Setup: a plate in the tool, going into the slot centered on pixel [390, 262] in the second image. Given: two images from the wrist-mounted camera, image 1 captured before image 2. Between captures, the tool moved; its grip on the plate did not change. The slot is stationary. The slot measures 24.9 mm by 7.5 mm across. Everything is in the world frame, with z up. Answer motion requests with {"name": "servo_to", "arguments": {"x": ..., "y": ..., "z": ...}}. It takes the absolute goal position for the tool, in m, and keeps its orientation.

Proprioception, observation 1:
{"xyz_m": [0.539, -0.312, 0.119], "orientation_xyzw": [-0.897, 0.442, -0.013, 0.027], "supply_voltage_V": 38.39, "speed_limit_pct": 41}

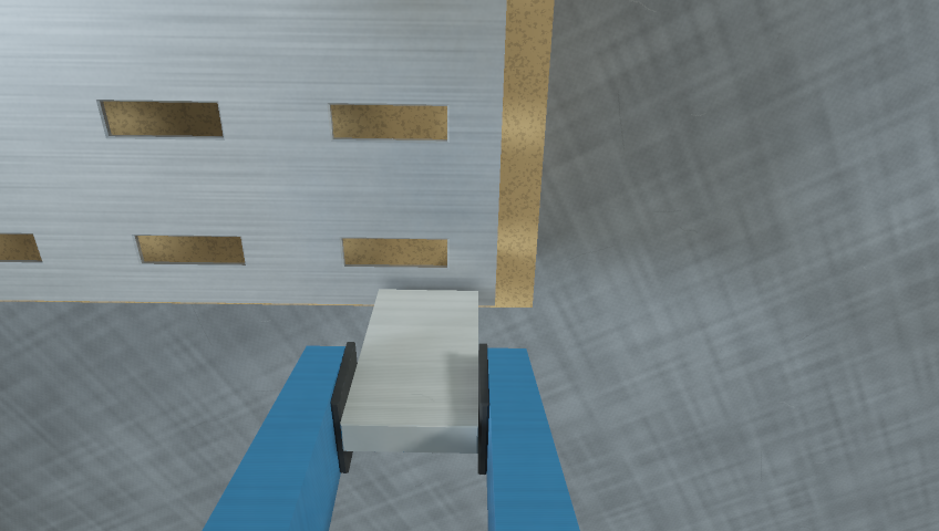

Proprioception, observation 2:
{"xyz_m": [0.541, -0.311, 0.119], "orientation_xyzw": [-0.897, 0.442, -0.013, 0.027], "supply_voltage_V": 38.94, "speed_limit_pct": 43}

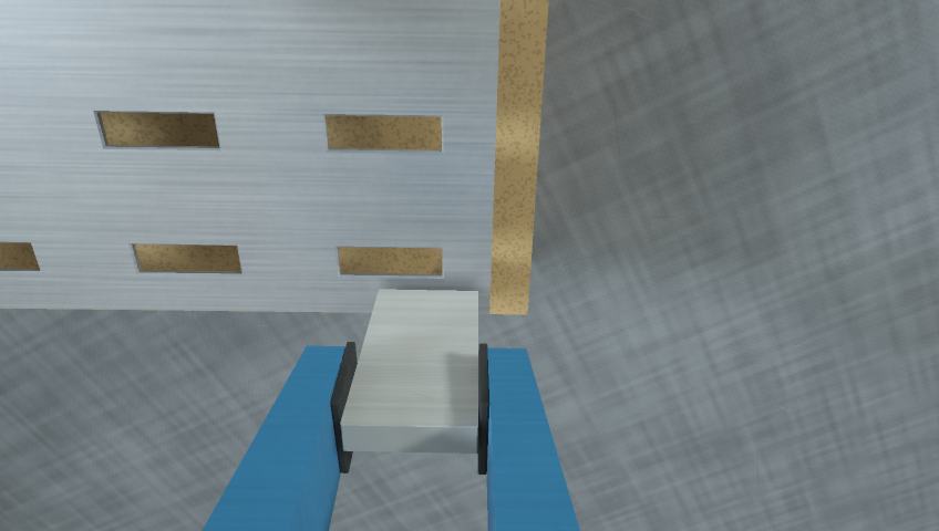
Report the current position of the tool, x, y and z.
[0.541, -0.311, 0.119]

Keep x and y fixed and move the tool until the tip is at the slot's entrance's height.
{"name": "servo_to", "arguments": {"x": 0.541, "y": -0.311, "z": 0.115}}

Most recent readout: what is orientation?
[-0.897, 0.442, -0.013, 0.027]
